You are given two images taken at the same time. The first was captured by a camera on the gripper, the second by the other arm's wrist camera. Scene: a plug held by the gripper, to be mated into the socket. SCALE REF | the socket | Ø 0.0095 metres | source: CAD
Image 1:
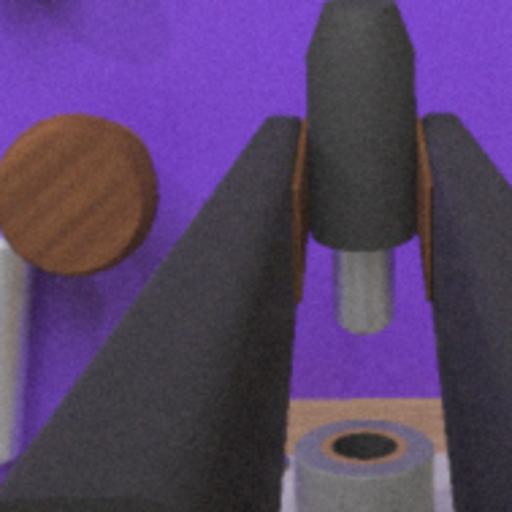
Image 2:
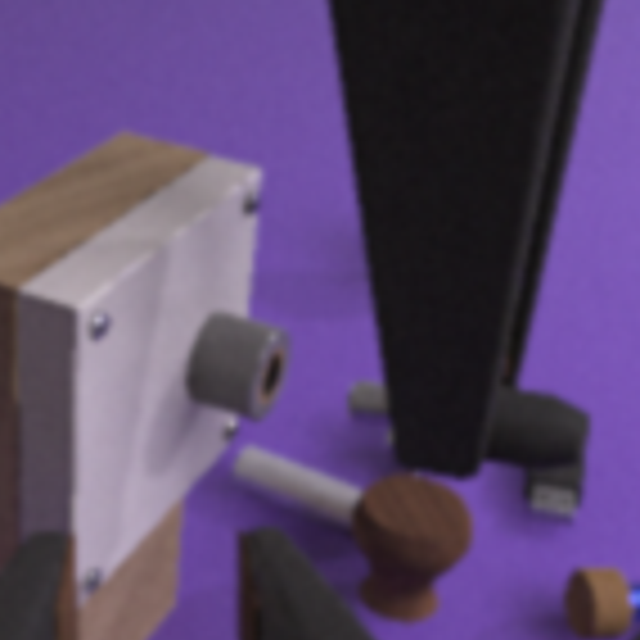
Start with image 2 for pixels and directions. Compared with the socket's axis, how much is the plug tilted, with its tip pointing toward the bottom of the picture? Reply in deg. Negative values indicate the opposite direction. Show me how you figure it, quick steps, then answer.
Tip at (351, 400)
30 mm back along its center line: (499, 424)
If it were straight, that would be at (495, 444)
The difference has a component of 20.0 px toward the top of the picture
At about 5.22 px/mm, that's 20.0 / 5.22 = 3.8 mm
Its tail end leans asin(3.8 / 30) = 7° that way, so its tip points toward the bottom of the picture
So: +7
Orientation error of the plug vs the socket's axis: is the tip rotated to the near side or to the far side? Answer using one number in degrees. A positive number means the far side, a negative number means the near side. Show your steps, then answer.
If it were straight, the plug would be seen about 76° from end-on
It's seen about 72° from end-on
Its tail end leans 76 - 72 = 4° to the near side, so its tip points to the far side
So: +4
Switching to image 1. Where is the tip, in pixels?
(364, 324)
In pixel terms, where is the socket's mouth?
(364, 446)
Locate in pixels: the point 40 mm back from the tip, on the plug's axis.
(360, 48)
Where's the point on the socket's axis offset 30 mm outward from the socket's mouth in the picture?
(364, 238)
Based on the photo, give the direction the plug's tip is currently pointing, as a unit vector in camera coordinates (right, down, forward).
[0.01, 0.97, 0.22]
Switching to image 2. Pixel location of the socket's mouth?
(271, 376)
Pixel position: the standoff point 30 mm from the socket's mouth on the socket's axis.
(409, 418)
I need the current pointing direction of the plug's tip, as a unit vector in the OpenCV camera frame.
[-0.89, -0.17, 0.43]
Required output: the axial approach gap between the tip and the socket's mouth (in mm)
17.7 mm
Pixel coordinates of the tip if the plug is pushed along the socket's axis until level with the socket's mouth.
(271, 375)
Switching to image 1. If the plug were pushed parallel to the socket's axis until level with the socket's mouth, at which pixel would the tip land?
(364, 446)
